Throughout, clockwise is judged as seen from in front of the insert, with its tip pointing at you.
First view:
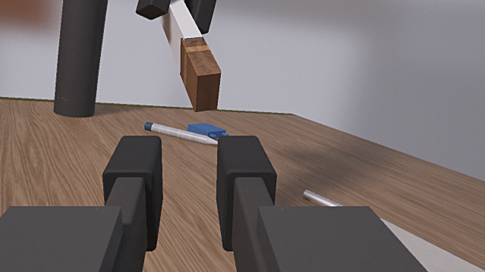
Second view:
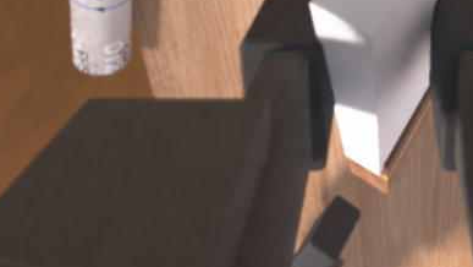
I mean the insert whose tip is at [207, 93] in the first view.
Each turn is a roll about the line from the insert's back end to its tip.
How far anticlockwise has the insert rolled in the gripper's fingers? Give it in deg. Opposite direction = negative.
30.6
